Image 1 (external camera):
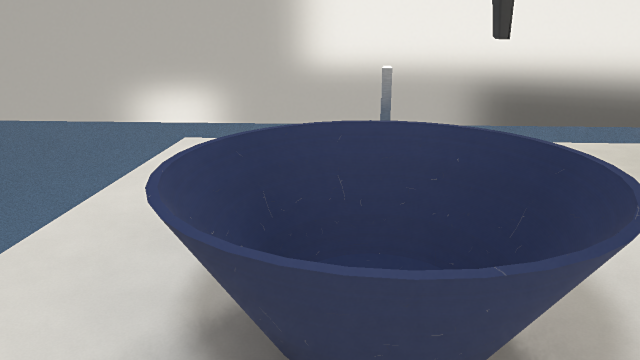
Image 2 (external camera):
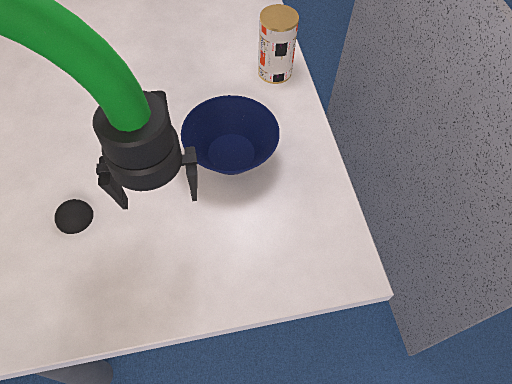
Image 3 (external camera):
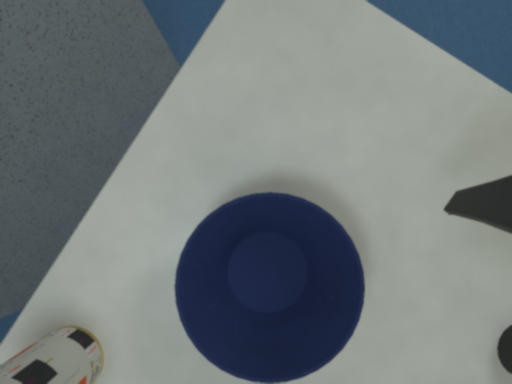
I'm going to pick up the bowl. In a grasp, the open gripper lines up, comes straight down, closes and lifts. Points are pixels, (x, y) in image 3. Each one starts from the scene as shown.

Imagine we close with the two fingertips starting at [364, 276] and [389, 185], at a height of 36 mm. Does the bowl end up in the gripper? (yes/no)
no

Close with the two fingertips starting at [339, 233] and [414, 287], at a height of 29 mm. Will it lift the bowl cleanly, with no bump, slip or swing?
No.
